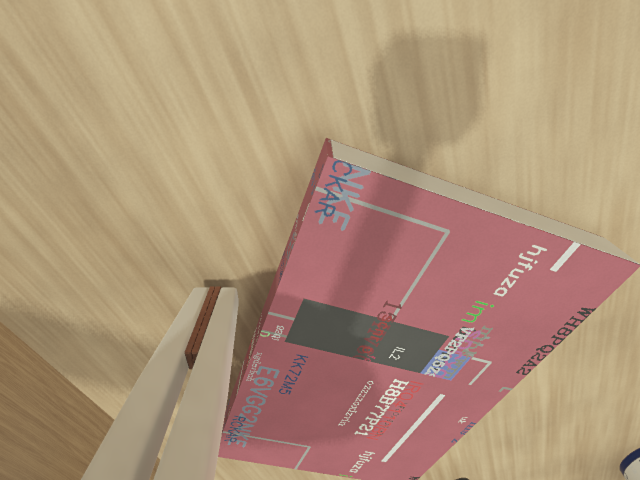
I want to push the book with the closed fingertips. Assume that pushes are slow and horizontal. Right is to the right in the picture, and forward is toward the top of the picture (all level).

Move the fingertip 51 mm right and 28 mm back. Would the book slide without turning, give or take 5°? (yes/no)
yes

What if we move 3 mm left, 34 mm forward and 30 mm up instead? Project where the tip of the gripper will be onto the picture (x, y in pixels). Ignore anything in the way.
(174, 276)

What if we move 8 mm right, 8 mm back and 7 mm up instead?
(232, 317)

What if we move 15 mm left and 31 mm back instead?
(196, 340)

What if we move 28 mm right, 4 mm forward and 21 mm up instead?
(271, 319)

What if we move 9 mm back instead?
(219, 308)

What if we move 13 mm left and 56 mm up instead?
(139, 404)
